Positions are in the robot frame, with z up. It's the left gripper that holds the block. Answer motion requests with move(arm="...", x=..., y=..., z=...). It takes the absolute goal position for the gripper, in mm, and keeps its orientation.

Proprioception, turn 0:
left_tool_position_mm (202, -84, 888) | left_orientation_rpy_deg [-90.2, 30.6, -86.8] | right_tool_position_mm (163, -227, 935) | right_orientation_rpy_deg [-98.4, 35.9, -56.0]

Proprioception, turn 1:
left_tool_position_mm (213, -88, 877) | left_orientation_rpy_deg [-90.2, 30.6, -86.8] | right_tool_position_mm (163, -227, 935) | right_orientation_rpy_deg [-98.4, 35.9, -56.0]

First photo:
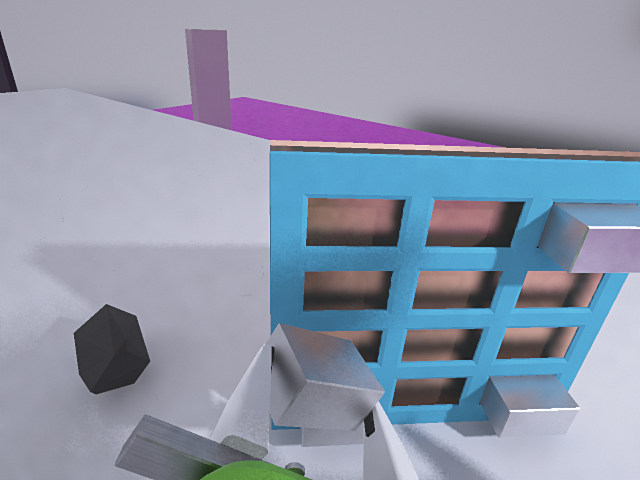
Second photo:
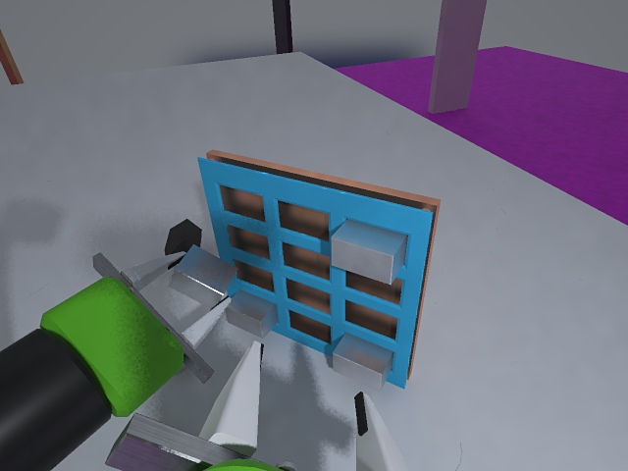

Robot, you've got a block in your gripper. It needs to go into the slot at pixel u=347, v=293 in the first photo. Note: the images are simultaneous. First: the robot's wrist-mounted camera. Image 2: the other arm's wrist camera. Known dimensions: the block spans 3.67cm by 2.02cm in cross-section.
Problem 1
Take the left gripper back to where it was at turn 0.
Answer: move(arm="left", x=202, y=-84, z=888)
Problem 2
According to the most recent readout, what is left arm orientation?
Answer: [-90.2, 30.6, -86.8]
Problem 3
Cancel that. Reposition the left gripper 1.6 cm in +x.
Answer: move(arm="left", x=229, y=-88, z=877)
